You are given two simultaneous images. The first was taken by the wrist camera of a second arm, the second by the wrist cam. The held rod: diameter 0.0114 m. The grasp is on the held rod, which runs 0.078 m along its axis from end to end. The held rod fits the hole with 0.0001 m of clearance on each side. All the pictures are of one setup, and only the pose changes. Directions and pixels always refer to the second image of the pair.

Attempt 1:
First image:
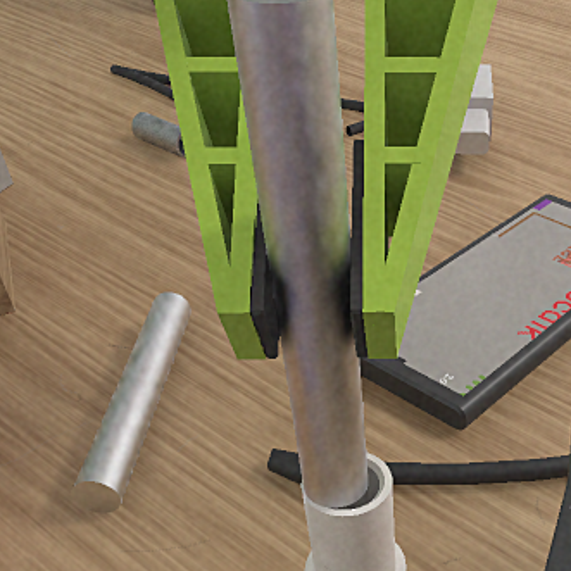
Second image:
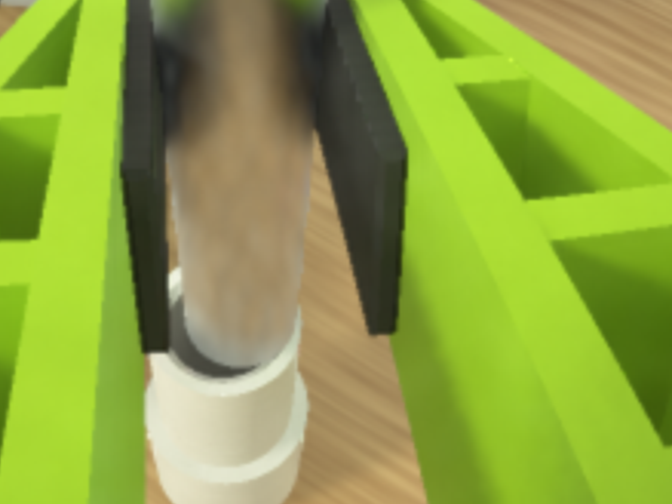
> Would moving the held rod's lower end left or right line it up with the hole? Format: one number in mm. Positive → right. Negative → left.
-2
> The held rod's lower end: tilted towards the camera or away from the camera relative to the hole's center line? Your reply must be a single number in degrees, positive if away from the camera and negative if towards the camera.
0
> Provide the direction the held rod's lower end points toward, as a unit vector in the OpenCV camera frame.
[0.05, 0.65, 0.76]

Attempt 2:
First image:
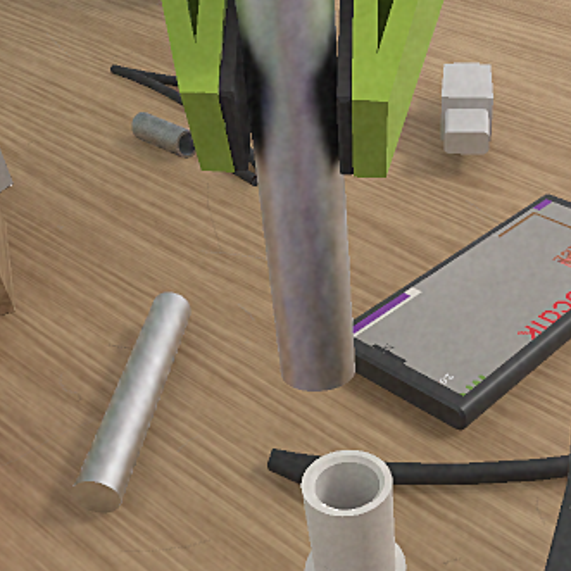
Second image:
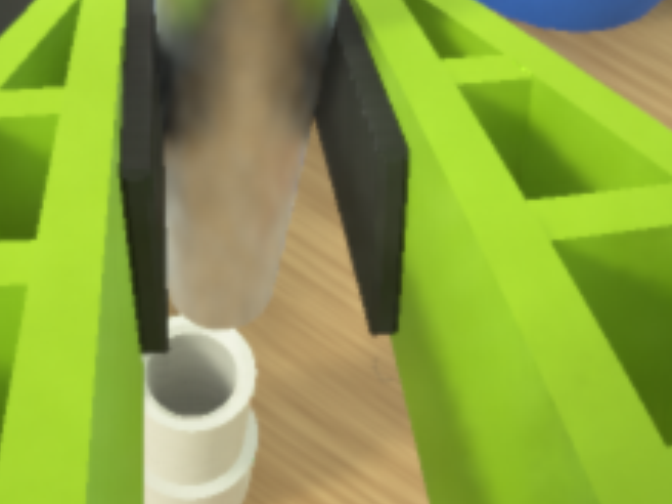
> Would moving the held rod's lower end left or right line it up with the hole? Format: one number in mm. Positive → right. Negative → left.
-3
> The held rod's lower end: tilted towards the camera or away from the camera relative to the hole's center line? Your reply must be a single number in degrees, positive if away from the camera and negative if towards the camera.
7
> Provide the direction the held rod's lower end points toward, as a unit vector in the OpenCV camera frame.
[0.00, 0.55, 0.84]

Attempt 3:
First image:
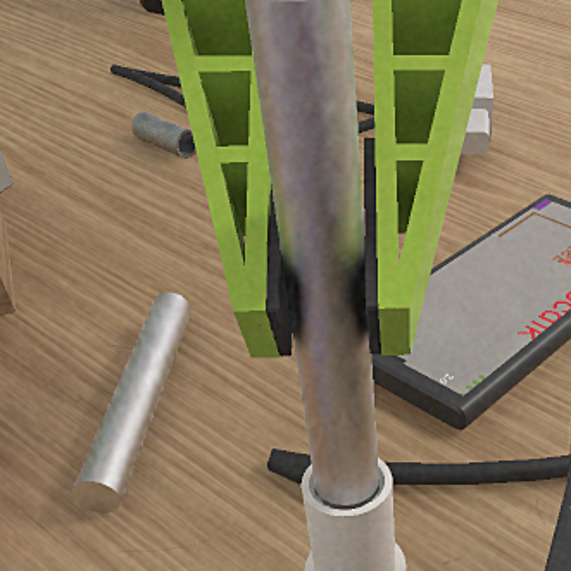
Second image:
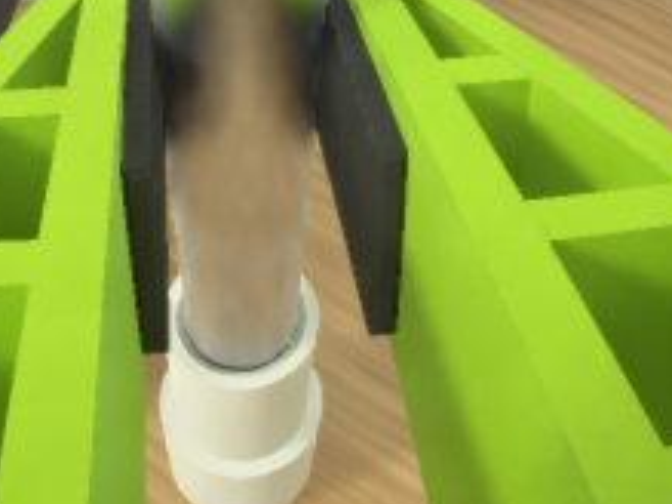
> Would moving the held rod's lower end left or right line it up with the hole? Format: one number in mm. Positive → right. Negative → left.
0
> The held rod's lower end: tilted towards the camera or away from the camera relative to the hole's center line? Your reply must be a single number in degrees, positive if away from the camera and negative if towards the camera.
0
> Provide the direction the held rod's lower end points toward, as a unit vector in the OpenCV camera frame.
[0.05, 0.65, 0.76]
